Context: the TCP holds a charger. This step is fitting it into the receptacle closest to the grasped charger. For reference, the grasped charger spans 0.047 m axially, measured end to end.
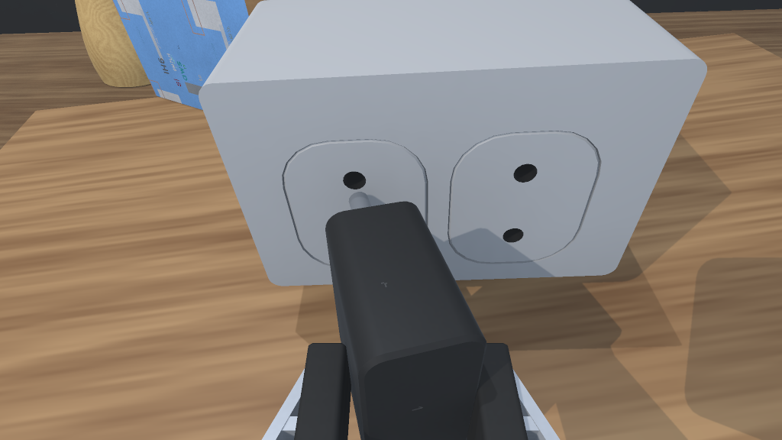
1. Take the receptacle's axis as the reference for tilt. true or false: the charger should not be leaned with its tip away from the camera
true

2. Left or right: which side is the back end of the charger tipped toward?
Right

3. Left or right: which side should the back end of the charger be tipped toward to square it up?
Left

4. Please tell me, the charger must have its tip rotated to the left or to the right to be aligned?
To the right.

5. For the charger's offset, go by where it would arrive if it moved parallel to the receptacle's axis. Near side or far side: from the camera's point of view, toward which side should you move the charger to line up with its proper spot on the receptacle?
Near side

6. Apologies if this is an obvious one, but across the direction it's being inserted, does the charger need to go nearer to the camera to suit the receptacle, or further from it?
nearer

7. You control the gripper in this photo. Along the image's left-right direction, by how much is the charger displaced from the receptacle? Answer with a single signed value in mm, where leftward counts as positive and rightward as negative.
-0.7 mm

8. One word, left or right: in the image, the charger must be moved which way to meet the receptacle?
left

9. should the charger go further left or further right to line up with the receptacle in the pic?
further left

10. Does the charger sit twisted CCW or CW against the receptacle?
It sits twisted 3° CW.
